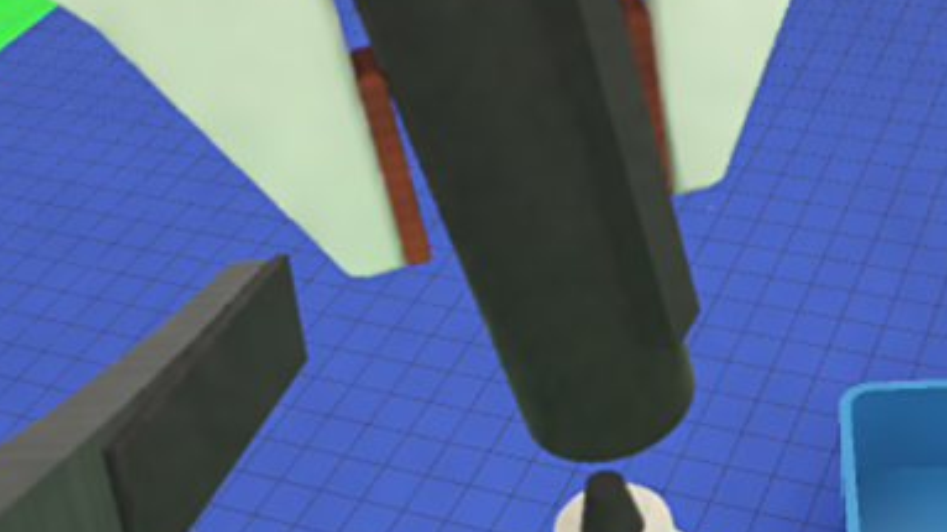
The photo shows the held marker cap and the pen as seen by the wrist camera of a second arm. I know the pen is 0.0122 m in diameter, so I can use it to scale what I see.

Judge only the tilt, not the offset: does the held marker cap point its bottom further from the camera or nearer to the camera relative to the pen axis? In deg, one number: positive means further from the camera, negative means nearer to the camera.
1
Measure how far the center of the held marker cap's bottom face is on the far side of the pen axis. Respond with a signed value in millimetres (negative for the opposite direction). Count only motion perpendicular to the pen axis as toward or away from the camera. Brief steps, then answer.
Bottom at (609, 397), pen at (604, 484)
Gap along the axis ≈ 9.9 mm
Pushed straight on, it lands at (623, 475)
Its miss has a component of 5.1 px further from the camera
Scale that way ≈ 8.18 px/mm
Offset = 5.1 / 8.18 = 0.6 mm
So: 0.6
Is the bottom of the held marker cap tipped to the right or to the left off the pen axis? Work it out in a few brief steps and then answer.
Bottom at (609, 397)
30 mm back along its center line: (513, 114)
If it were straight, that would be at (558, 100)
The difference has a component of 47.2 px to the left
At about 14.0 px/mm, that's 47.2 / 14.0 = 3.4 mm
Its back end leans asin(3.4 / 30) = 7° that way, so its bottom points to the right
So: Right
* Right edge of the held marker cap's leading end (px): (694, 375)
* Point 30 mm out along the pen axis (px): (555, 219)
